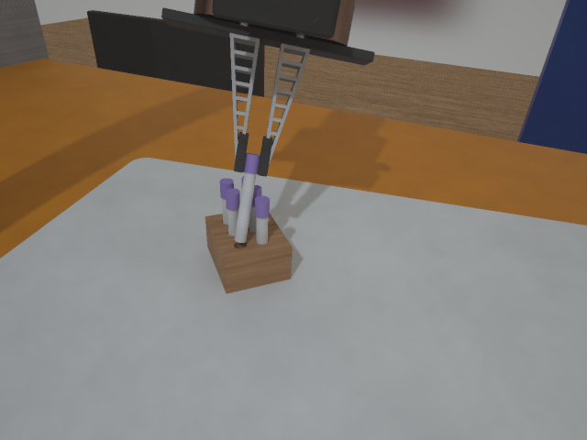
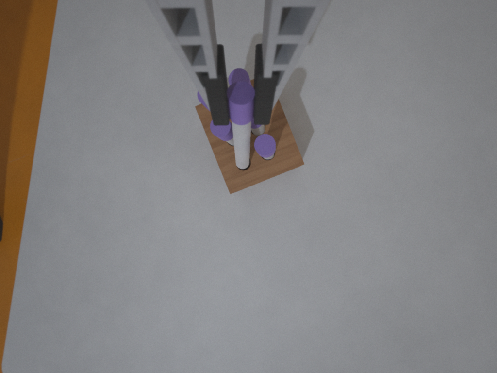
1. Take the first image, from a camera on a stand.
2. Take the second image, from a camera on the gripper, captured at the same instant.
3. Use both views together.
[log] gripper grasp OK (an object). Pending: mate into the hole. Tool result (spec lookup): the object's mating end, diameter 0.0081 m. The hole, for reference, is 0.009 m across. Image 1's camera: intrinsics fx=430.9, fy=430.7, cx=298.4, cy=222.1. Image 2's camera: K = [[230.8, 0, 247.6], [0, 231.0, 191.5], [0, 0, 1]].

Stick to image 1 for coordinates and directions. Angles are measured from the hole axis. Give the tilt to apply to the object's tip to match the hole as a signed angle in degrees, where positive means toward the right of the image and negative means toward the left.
+10°
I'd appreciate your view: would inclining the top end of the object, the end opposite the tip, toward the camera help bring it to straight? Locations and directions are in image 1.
Yes
